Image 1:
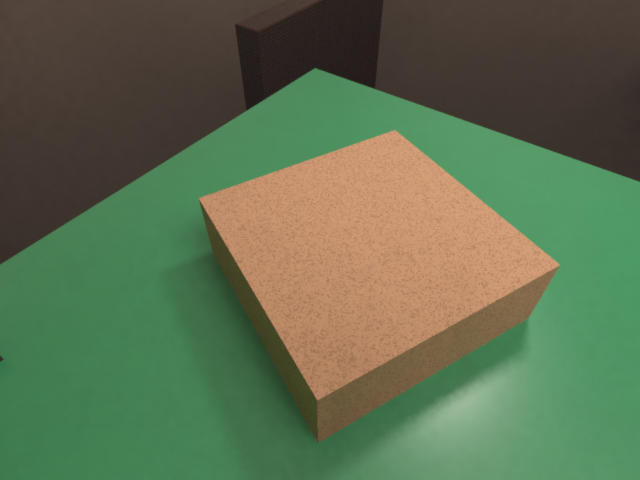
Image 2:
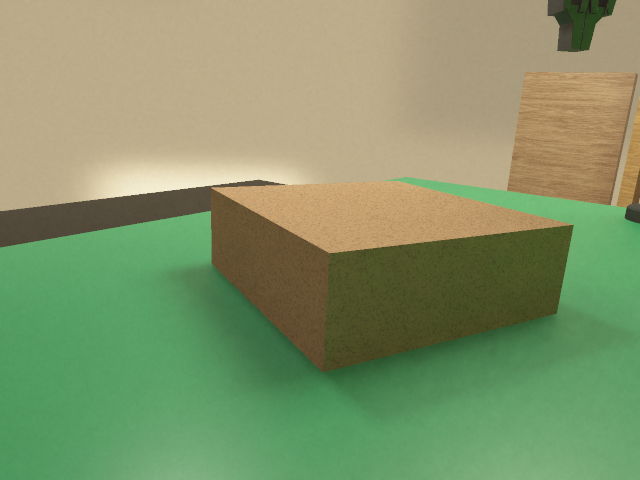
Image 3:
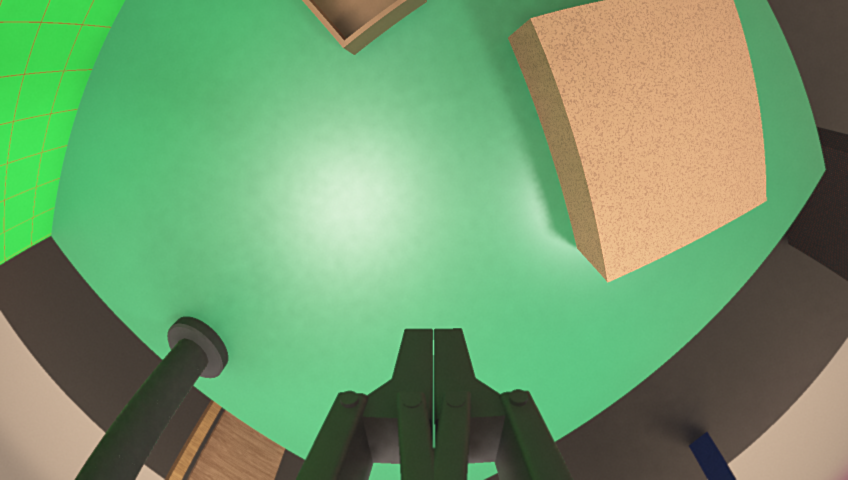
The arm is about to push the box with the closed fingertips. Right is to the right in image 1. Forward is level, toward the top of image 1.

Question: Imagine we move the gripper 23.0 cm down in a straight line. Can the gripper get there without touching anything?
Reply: No
